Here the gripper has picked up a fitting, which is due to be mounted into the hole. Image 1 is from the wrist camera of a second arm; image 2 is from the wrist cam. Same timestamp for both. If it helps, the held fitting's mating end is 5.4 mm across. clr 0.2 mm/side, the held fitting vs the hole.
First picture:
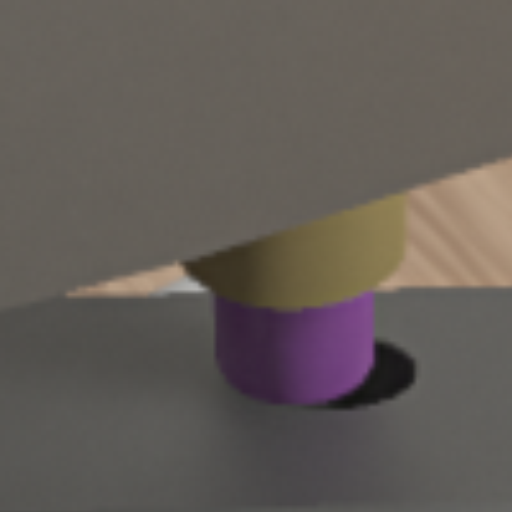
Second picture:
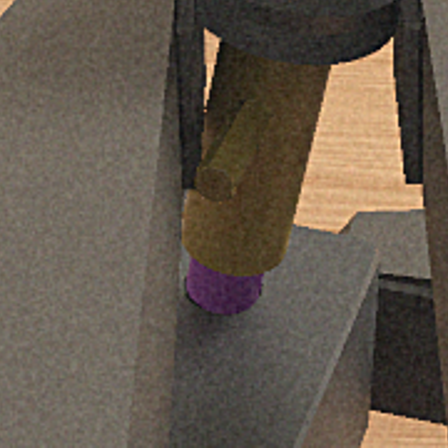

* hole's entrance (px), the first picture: (329, 370)
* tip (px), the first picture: (295, 360)
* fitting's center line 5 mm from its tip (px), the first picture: (291, 237)
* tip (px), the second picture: (221, 289)
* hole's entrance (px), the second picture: (222, 284)
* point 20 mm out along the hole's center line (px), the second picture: (229, 48)
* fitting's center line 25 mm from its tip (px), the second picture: (286, 6)
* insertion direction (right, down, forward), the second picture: [-0.04, 0.91, 0.40]
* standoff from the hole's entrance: 1 mm
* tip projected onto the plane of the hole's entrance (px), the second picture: (221, 295)
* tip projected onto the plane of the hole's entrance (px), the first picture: (295, 375)
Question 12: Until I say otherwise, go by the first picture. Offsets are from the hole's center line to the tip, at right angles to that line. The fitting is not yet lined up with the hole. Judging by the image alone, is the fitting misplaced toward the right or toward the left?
Toward the left
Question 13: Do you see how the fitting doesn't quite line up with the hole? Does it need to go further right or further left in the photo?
It needs to go further right.
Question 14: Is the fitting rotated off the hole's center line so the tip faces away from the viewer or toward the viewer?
away
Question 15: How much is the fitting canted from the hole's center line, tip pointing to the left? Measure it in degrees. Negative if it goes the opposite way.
-1
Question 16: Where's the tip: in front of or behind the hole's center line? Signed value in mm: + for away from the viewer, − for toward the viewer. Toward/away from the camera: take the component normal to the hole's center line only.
0
